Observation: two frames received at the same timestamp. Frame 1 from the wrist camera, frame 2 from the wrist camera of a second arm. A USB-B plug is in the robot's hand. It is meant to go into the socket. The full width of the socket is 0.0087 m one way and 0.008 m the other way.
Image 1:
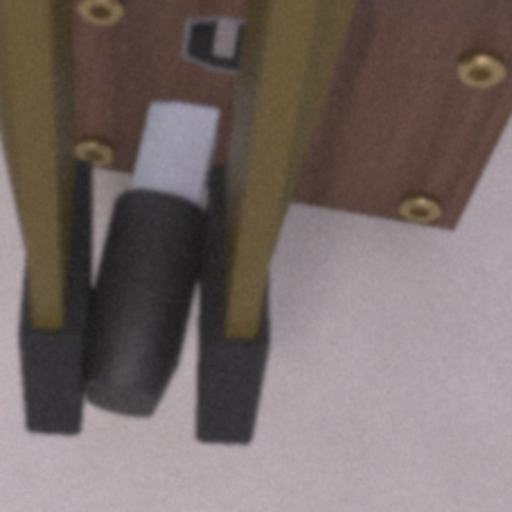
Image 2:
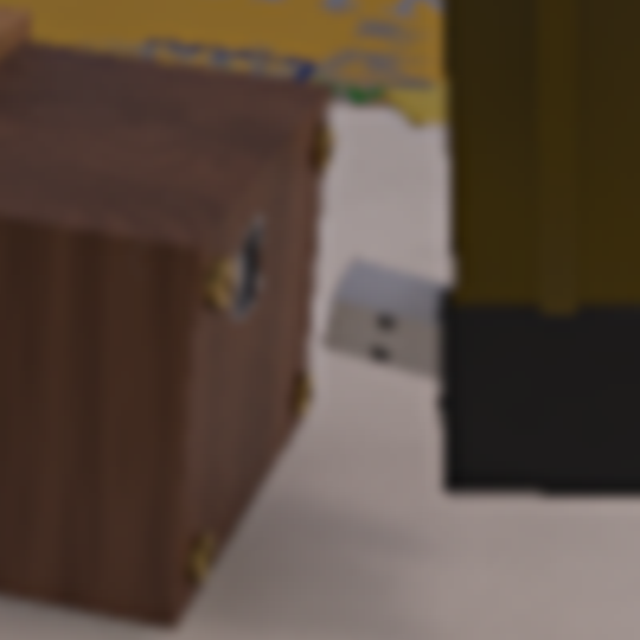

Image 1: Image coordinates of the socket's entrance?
(224, 45)
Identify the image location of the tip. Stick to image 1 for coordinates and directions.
(184, 119)
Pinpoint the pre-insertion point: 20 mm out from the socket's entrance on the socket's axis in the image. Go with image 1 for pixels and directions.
(194, 199)
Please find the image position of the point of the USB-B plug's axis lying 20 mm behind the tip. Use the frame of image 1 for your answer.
(145, 287)
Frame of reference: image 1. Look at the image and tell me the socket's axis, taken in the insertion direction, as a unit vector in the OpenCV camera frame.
[0.21, -0.88, 0.43]
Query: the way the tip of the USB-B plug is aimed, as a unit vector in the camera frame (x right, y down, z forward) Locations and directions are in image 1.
[0.24, -0.91, 0.34]
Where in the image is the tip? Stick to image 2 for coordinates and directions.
(336, 308)
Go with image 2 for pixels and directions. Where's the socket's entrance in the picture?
(247, 271)
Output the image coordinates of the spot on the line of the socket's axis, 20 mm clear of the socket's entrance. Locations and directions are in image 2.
(446, 304)
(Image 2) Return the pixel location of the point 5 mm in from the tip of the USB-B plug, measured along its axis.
(385, 321)
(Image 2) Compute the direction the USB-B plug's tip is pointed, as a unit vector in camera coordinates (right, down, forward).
[-0.93, -0.26, 0.25]
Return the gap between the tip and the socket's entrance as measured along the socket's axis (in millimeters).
10
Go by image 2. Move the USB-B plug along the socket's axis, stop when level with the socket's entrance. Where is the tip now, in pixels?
(239, 292)
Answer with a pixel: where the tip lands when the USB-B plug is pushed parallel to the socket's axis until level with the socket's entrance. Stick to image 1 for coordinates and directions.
(199, 47)
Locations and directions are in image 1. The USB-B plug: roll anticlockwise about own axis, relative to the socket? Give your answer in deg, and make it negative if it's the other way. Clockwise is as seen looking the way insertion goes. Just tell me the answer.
+2
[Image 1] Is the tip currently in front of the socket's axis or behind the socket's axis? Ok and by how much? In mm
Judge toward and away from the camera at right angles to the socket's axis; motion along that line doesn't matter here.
1 mm behind
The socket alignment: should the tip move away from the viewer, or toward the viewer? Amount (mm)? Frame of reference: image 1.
1 mm toward
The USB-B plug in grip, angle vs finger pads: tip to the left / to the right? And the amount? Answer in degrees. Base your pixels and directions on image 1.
10° right
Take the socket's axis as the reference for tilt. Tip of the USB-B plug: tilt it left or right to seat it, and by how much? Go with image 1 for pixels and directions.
Left by 2°
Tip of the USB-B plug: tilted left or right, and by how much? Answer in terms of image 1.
Right by 2°
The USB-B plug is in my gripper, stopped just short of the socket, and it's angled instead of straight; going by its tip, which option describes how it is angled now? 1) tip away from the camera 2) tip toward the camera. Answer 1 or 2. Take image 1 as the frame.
2
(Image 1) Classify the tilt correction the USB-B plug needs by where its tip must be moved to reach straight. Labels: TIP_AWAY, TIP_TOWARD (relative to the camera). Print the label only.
TIP_AWAY
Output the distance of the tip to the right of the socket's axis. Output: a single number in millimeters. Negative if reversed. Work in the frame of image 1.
-3
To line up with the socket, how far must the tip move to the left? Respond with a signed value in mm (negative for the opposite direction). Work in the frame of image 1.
-3
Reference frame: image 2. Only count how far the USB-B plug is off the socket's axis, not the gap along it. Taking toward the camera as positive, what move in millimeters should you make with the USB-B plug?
-2 mm
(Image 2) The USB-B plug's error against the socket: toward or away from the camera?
Toward
